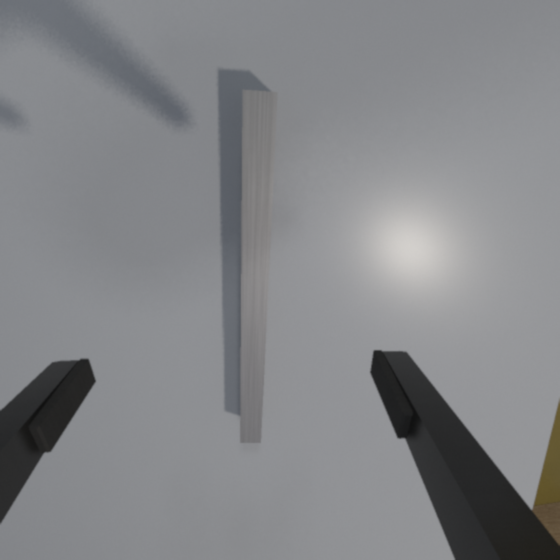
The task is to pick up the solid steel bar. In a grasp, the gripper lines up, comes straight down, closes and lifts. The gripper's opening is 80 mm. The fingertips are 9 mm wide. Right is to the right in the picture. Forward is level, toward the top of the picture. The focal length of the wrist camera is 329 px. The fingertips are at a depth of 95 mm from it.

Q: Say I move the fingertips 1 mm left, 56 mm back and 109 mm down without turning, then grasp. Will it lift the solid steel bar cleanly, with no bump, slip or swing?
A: No

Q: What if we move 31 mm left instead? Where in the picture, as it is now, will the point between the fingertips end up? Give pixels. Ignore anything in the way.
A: (123, 368)

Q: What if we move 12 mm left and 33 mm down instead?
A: (209, 307)

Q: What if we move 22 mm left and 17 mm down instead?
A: (172, 333)

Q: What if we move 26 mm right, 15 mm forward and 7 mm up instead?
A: (332, 333)

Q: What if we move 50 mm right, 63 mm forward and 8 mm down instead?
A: (434, 122)

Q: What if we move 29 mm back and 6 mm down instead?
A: (241, 419)

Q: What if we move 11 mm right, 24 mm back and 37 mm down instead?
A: (269, 350)
